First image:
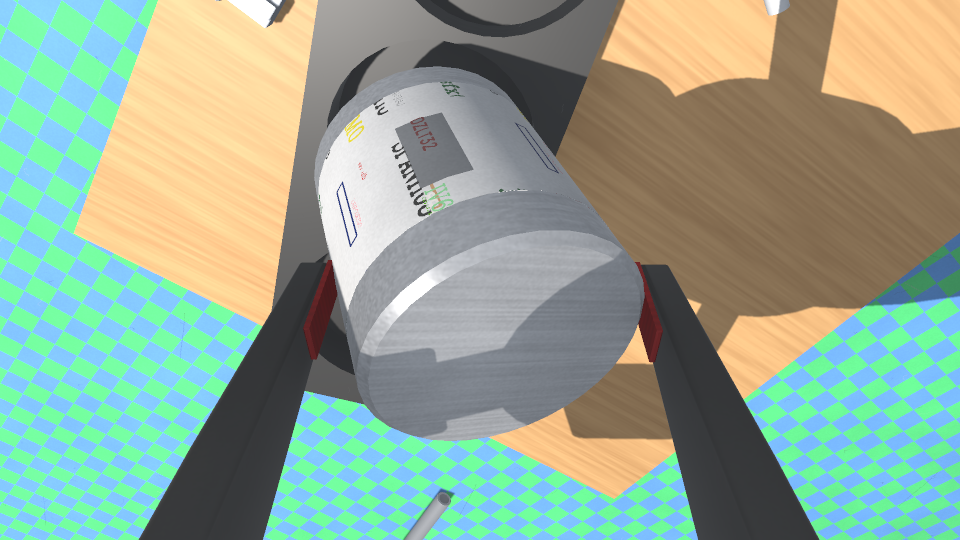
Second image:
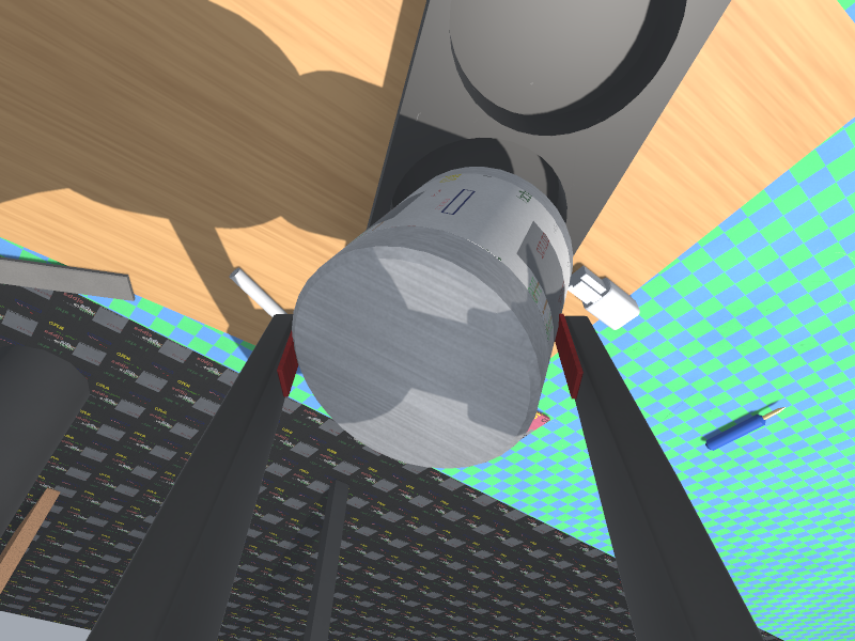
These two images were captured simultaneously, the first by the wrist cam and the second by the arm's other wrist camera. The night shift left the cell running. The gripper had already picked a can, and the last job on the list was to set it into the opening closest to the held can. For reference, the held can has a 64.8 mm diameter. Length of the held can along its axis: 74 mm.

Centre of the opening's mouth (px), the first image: (431, 149)
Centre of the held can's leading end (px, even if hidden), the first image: (425, 168)
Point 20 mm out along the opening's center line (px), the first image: (425, 173)
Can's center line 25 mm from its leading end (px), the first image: (448, 218)
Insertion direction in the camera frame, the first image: [0.01, -0.54, 0.84]
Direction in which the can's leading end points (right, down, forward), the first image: [-0.31, -0.66, 0.69]
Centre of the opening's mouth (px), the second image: (477, 224)
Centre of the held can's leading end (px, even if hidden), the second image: (480, 256)
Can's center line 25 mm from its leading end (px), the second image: (461, 286)
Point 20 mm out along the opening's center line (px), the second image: (480, 254)
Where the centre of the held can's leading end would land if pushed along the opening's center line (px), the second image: (477, 227)
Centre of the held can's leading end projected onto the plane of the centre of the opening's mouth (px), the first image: (430, 145)
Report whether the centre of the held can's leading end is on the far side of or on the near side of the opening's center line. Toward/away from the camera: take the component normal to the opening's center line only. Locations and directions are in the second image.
Far side
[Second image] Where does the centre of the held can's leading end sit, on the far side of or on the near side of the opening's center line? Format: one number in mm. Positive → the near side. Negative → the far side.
-1.3
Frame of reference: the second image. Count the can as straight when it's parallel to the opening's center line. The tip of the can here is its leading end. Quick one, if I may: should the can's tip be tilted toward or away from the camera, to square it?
Toward
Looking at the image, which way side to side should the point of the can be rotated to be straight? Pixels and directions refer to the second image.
Left
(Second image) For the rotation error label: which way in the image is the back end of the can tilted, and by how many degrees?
Left, 17°
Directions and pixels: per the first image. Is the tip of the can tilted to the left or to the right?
The tip is tilted to the left.
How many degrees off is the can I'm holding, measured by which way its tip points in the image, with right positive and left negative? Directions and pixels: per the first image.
-21°
